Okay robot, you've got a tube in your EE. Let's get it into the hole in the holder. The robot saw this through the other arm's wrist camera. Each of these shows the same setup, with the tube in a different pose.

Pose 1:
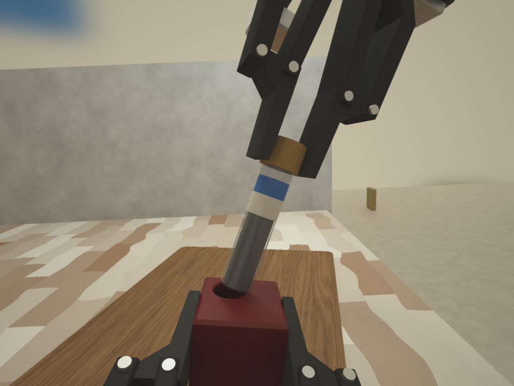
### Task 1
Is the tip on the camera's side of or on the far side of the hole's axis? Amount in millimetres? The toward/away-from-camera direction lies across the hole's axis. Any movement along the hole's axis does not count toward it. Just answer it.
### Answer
camera's side, 2.2 mm
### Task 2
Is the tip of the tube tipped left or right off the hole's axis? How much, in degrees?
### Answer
left, 15 degrees
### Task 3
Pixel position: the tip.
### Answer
[235, 286]
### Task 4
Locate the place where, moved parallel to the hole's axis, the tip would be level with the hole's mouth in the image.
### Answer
[235, 291]

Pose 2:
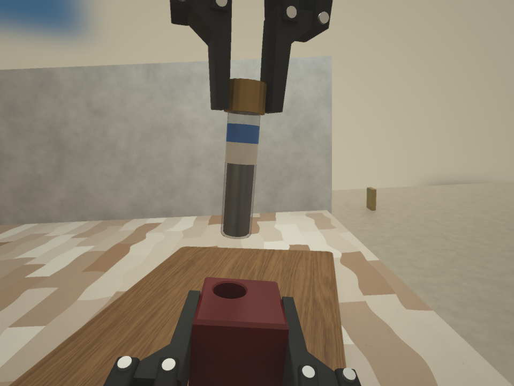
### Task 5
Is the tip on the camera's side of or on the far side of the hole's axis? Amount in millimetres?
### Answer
far side, 9.6 mm
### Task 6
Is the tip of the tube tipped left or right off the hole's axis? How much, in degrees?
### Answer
right, 1 degree
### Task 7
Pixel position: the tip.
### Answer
[235, 234]
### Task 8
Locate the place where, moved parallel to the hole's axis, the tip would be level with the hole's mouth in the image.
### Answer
[231, 280]

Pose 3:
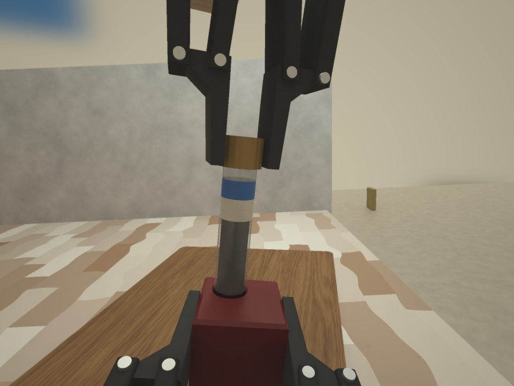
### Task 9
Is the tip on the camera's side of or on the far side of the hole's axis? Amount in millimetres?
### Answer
0.0 mm
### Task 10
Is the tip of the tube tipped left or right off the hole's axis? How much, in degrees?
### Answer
0 degrees
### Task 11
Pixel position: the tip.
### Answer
[229, 288]
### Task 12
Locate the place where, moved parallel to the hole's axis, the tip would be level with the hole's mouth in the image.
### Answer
[229, 289]

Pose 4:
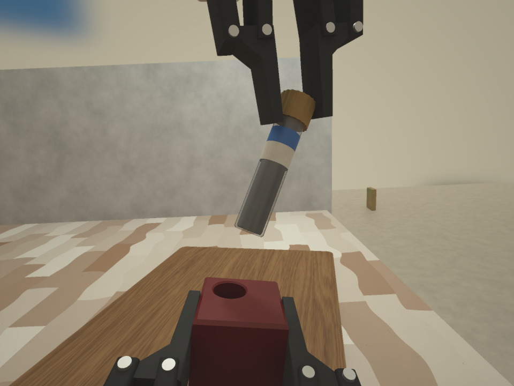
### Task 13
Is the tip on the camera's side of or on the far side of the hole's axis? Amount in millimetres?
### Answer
far side, 5.9 mm
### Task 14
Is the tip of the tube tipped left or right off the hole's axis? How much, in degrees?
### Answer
left, 16 degrees
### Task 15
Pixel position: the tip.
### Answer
[248, 232]
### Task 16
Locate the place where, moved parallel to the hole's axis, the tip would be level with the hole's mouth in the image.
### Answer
[243, 284]

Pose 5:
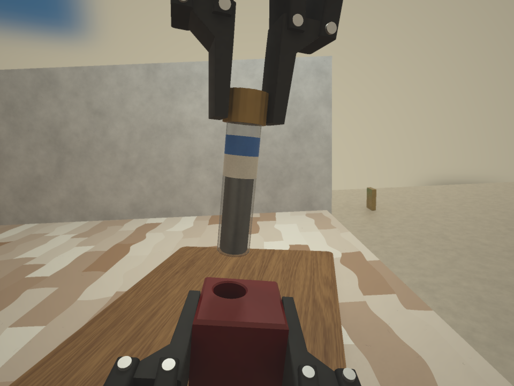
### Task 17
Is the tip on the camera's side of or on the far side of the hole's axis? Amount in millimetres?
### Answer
0.0 mm
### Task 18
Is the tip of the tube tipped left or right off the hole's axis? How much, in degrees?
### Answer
0 degrees
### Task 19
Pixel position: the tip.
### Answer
[233, 251]
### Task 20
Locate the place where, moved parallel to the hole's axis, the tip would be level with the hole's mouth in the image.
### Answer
[229, 289]

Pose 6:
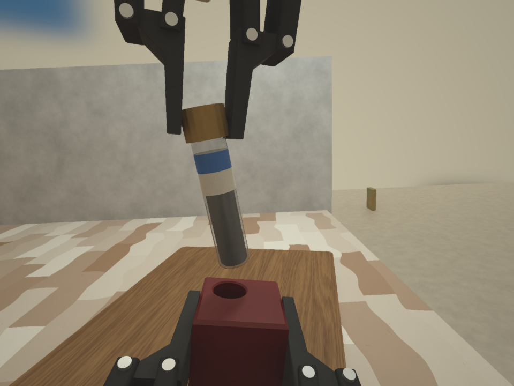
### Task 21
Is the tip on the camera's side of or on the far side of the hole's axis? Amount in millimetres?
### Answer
far side, 2.0 mm
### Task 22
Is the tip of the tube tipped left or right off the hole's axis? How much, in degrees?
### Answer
right, 16 degrees
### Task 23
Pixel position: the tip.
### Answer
[234, 261]
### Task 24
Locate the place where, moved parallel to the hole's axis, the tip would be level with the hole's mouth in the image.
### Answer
[232, 287]

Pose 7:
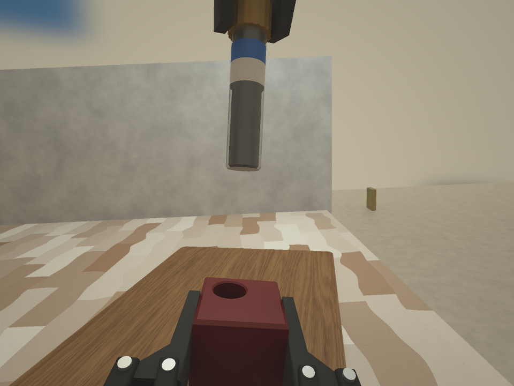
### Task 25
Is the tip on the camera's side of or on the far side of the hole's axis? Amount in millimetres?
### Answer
camera's side, 6.1 mm
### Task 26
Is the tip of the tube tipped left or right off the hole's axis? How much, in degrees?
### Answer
right, 2 degrees
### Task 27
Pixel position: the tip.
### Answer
[243, 169]
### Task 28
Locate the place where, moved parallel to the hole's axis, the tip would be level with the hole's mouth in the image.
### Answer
[232, 295]

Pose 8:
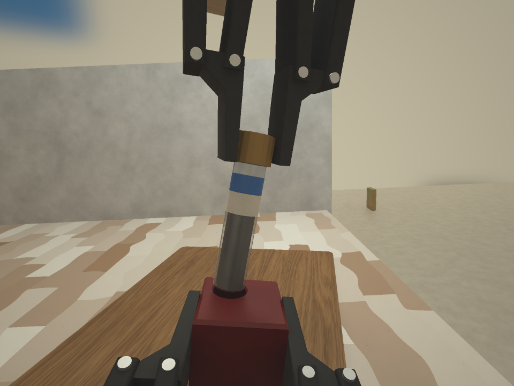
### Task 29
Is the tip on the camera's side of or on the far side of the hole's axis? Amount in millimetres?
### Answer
camera's side, 1.5 mm
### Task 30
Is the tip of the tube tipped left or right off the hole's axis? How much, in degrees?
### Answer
left, 5 degrees
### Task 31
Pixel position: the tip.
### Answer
[228, 286]
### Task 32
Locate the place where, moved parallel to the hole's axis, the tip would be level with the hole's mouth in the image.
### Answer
[228, 290]
